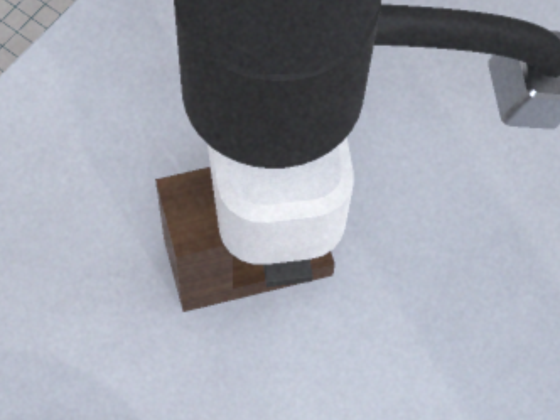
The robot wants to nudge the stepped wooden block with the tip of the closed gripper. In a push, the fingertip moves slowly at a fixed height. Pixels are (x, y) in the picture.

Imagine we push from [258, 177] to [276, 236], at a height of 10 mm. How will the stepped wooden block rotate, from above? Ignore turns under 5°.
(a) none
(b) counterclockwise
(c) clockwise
c
